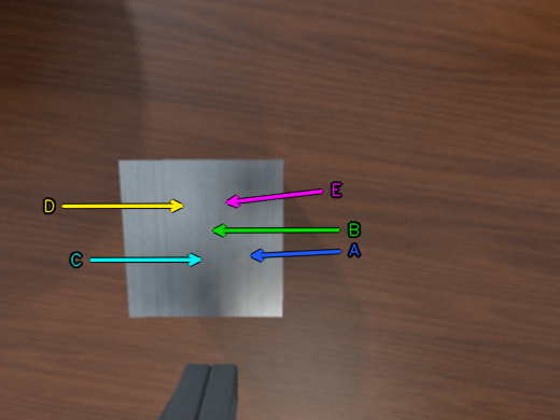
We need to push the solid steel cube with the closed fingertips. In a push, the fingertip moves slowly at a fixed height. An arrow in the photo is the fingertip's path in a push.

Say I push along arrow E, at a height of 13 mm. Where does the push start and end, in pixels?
From (321, 191) to (228, 202)

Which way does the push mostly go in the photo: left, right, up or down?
left

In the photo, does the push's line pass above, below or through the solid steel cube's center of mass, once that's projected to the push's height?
Above it

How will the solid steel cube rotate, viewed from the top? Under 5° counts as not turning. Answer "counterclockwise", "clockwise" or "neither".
counterclockwise
